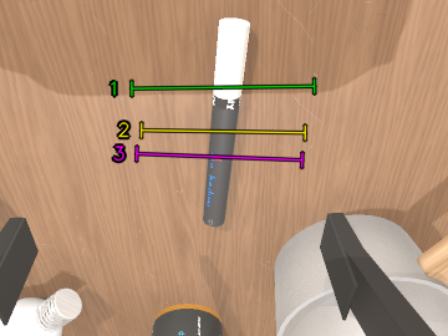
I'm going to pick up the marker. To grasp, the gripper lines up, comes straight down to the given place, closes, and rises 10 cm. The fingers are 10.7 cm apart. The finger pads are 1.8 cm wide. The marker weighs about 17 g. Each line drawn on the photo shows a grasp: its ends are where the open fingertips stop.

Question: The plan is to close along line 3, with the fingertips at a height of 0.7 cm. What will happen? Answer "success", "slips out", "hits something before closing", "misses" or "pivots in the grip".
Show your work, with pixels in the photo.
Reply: Open fingertips: (136, 153) and (302, 160)
Way in: clear.
The fingers overlap it by 0.9 cm from their tips.
Width at the pads: 1.5 cm
Once gripped, the pads press on it head-on.
Weight: about 17 g
Center of mass: (222, 136), 1.6 cm horizontally from the middle of where it's gripped
The pads can hold that.
Answer: success
